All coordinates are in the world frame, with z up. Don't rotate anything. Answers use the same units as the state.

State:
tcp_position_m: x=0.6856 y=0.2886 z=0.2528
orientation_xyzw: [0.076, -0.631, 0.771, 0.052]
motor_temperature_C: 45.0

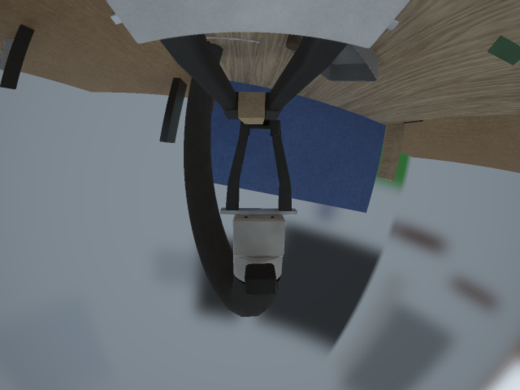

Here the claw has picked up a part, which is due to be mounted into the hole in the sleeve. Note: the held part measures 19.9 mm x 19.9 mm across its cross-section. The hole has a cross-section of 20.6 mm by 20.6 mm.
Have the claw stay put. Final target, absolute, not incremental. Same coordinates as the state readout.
x=0.6856 y=0.2886 z=0.2528
